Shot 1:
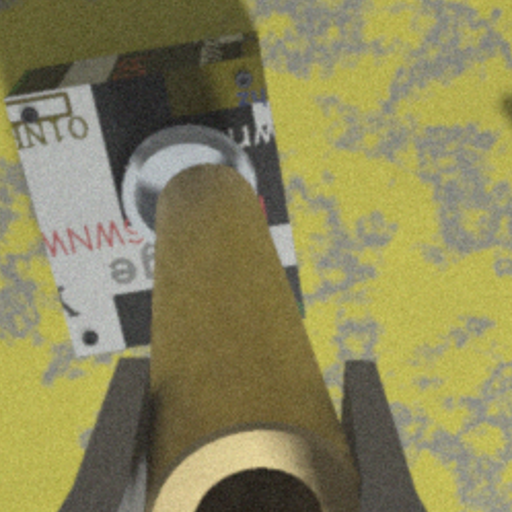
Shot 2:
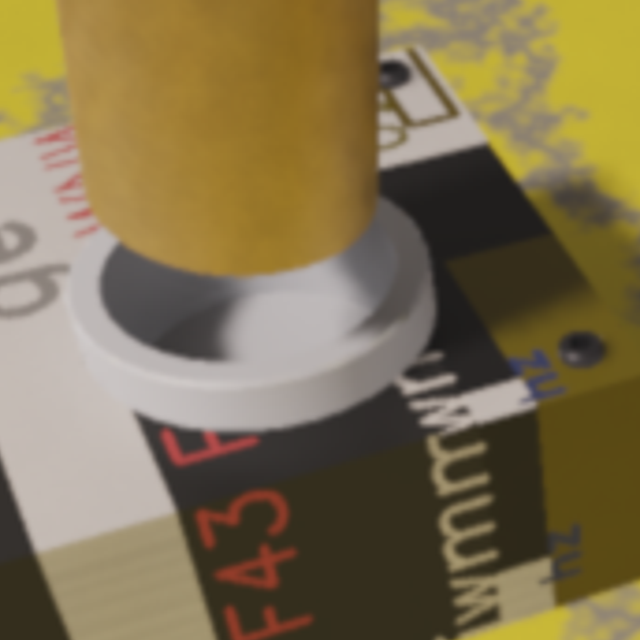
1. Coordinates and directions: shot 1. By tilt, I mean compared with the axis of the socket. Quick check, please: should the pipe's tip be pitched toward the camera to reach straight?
Yes

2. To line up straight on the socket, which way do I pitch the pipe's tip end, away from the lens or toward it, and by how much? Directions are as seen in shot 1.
Toward the lens, 8.0°

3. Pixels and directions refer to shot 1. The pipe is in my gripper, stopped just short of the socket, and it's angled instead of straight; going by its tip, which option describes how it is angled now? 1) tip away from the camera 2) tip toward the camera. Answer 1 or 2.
1

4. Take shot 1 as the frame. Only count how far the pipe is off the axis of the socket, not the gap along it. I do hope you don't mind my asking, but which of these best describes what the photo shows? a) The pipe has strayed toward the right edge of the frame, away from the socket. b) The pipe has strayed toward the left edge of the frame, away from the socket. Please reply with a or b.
a

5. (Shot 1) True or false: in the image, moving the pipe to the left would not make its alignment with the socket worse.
True

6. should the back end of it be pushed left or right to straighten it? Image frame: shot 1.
left

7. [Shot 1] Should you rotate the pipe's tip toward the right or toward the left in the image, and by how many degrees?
Toward the right, 3.1°

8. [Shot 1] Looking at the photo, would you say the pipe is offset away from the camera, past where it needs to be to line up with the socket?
No

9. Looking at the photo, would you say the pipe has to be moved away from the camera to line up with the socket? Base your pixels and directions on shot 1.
Yes

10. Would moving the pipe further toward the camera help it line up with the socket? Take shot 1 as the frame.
No
